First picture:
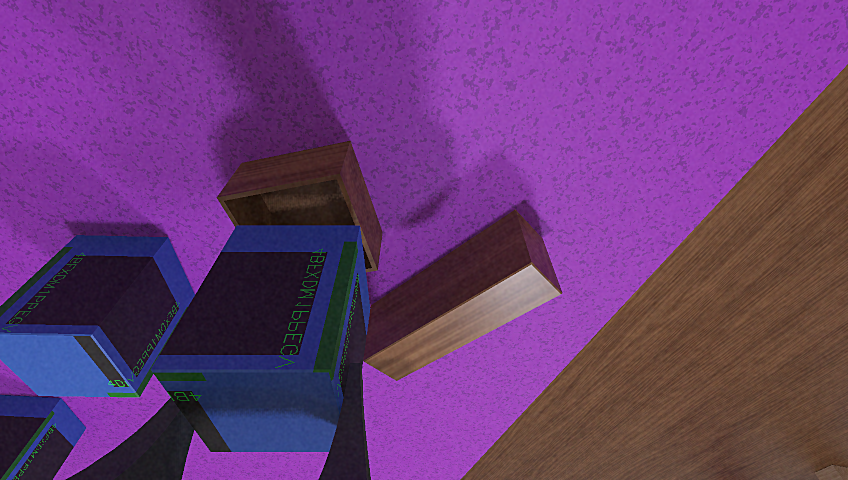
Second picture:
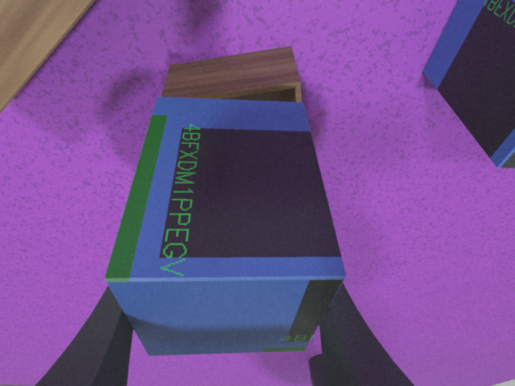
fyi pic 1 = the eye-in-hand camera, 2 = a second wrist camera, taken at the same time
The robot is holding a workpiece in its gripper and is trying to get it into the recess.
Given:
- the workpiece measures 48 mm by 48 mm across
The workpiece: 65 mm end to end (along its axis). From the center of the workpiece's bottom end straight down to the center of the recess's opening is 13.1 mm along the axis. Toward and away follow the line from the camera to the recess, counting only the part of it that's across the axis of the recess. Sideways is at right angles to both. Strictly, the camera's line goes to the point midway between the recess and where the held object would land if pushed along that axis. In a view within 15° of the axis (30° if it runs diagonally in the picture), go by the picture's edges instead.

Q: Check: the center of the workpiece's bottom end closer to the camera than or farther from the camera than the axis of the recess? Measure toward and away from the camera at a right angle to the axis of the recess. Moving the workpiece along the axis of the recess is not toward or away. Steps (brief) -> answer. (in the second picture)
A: The second picture: leading end at (231, 153), recess at (241, 147)
The first picture: leading end at (309, 269), recess at (302, 236)
Let g be the gap along the axis, d the offset away from the second picture's camera, and s the offset to the right in the second picture
s ≈ -4.3 mm
In the second picture it looks 2.5 mm out along the axis: 0.65 g + 0.76 d + 0.02 s = 2.5
In the first picture it looks 12.4 mm out along the axis: 0.66 g - 0.67 d + 0.34 s = 12.4
Solving: g = 13.1 mm, d = -7.8 mm
So: closer

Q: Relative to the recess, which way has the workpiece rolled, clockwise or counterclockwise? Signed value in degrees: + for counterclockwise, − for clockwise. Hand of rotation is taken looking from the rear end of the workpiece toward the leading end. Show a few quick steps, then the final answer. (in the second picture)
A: Across its leading end, its midline runs from (168, 152) to (291, 155)
Matched to the recess, that would run from (171, 161) to (291, 145)
So it's rolled about 12° clockwise
So: -12
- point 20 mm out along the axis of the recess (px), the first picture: (291, 267)
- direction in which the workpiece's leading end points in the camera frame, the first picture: [0.00, -0.63, 0.78]
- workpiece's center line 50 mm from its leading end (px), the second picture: (229, 271)
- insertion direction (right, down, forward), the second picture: [-0.05, -0.74, 0.67]
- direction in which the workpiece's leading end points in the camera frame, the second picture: [-0.05, -0.74, 0.67]
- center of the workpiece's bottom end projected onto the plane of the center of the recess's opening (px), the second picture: (231, 132)
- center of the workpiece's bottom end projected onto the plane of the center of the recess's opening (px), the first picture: (315, 249)
